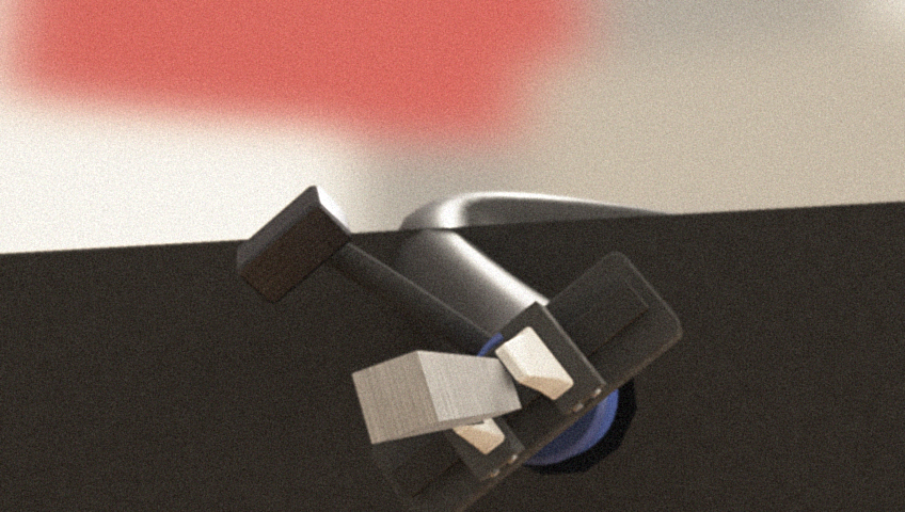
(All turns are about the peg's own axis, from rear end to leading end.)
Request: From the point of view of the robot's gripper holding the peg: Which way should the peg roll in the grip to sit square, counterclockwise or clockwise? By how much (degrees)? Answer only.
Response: clockwise, 20°
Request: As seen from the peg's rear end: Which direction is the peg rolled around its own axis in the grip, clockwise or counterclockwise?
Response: counterclockwise
